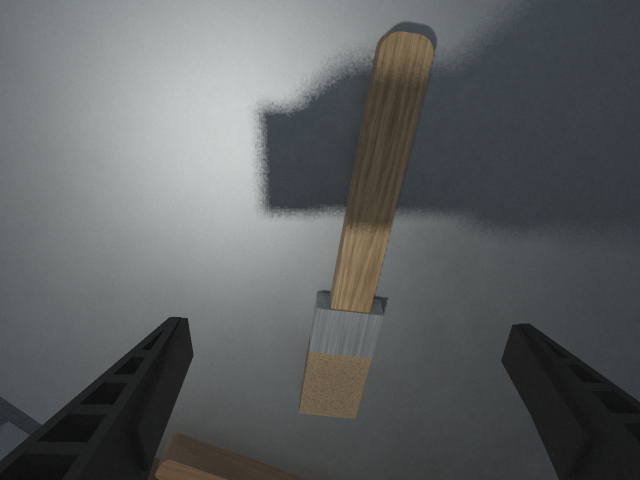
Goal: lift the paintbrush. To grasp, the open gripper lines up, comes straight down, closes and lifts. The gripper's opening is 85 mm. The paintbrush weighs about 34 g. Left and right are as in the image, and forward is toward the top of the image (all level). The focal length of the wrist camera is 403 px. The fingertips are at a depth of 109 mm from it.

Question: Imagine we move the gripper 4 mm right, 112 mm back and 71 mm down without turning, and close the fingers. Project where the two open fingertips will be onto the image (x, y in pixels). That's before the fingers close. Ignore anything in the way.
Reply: (263, 407) and (417, 409)

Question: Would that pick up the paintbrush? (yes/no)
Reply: yes
